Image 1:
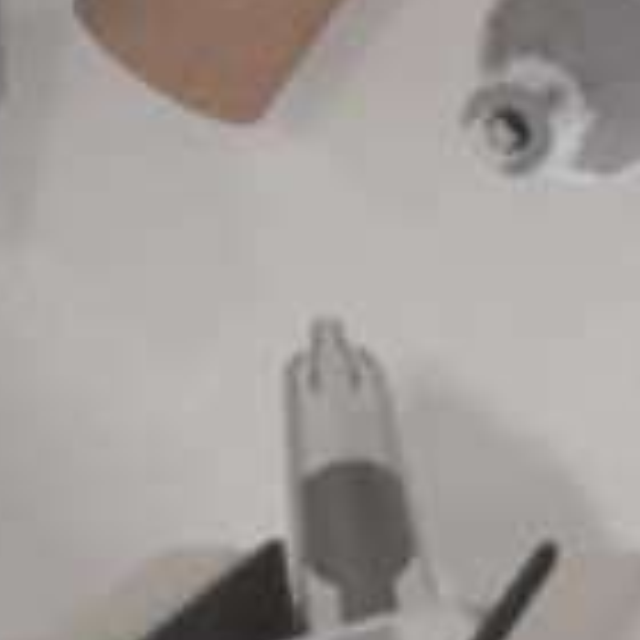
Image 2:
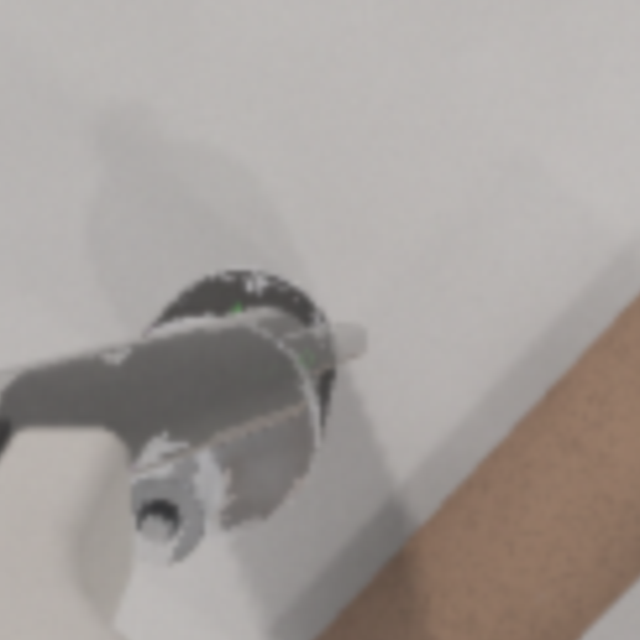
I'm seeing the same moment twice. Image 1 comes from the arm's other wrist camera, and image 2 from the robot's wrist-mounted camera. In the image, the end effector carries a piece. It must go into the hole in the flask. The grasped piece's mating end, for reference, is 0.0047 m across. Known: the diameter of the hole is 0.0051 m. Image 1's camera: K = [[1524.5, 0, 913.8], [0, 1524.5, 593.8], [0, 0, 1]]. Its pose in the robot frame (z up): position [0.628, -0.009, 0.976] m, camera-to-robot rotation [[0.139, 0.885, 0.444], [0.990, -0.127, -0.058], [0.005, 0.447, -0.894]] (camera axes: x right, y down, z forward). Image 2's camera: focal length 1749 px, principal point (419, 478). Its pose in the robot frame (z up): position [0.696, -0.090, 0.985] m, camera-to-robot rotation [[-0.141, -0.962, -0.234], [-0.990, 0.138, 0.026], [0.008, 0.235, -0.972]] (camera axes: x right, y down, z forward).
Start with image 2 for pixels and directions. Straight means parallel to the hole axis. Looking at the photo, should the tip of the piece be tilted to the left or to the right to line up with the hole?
To the left.

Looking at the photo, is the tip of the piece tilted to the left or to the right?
To the right.

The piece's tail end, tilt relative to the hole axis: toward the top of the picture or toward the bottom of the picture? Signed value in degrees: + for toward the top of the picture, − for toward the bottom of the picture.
1.7

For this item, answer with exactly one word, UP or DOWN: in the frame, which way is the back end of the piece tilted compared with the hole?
UP

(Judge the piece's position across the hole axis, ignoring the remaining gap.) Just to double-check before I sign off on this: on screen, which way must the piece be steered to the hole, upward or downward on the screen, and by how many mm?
Downward, 21 mm

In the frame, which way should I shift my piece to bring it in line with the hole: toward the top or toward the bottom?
bottom
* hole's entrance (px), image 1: (506, 131)
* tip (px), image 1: (327, 332)
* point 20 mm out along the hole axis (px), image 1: (459, 166)
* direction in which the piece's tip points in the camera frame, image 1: [-0.36, -0.44, 0.82]
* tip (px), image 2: (350, 339)
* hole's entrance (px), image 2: (158, 521)
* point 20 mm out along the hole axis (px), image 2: (130, 574)
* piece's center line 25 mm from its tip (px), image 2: (241, 373)
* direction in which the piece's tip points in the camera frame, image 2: [0.35, -0.19, 0.92]
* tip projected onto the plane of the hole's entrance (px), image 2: (352, 330)
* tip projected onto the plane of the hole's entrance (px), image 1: (346, 316)
